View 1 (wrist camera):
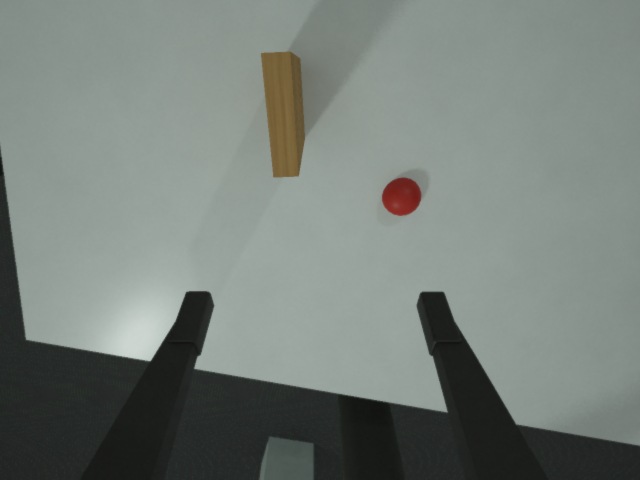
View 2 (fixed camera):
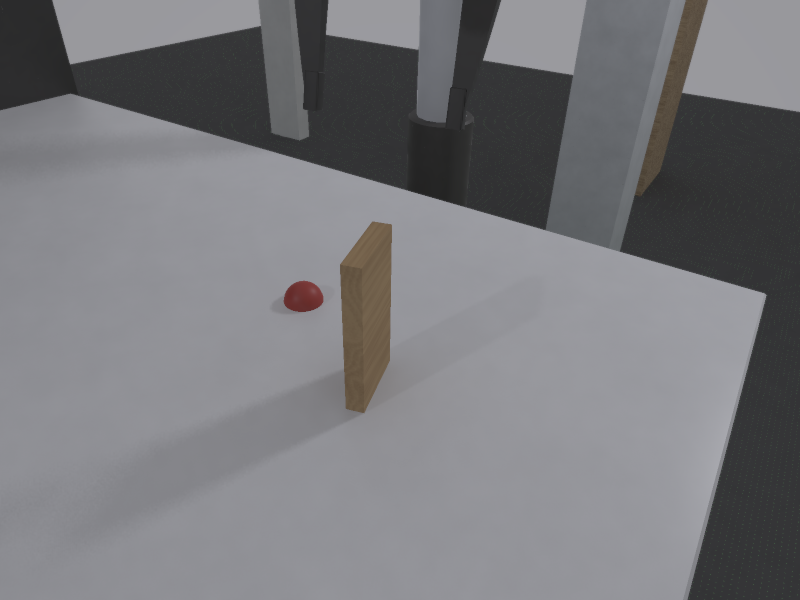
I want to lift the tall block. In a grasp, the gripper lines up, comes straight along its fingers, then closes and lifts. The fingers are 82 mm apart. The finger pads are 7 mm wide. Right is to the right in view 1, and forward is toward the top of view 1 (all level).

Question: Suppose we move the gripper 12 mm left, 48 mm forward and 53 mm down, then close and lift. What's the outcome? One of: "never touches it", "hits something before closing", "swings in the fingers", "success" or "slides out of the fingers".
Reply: success

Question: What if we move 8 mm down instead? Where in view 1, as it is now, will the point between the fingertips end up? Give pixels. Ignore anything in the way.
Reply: (315, 287)

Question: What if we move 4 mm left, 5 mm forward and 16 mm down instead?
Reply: (306, 266)

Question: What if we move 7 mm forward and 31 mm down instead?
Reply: (315, 248)
